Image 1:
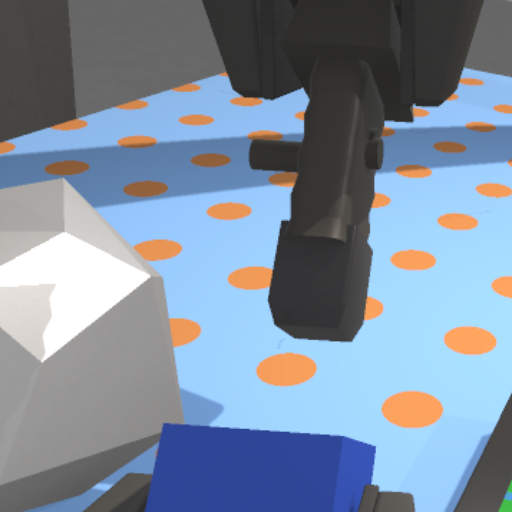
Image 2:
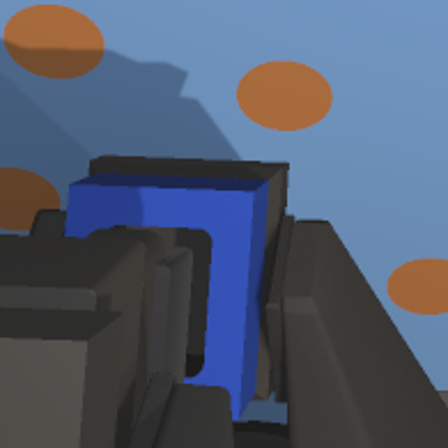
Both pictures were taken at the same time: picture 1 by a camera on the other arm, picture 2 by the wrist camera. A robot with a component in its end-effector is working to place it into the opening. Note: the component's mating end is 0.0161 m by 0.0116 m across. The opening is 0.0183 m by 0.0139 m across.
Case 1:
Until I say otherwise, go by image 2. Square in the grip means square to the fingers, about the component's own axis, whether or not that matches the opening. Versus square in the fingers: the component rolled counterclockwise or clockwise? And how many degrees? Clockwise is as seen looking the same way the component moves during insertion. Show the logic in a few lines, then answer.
Across its tip, its midline runs from (139, 369) to (148, 255)
Square in the fingers, that would run from (137, 369) to (150, 255)
So it's rolled about 2° counterclockwise
Answer: 2° counterclockwise

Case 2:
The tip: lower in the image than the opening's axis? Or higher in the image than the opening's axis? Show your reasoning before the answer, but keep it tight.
Tip at (144, 312), opening at (153, 301)
Gap along the axis ≈ 15.2 mm
Pushed straight in, it lands at (172, 288)
Its miss has a component of 13.1 px up in the image
Scale that way ≈ 8.16 px/mm
Offset = 13.1 / 8.16 = 1.6 mm
Answer: Higher
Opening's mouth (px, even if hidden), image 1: (280, 435)
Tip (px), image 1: (314, 333)
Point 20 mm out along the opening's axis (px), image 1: (302, 299)
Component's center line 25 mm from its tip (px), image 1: (338, 179)
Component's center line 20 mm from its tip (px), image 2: (98, 352)
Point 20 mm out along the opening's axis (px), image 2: (113, 336)
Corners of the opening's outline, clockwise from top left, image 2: (104, 224), (213, 229), (202, 378), (92, 374)
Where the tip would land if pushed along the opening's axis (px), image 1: (298, 437)
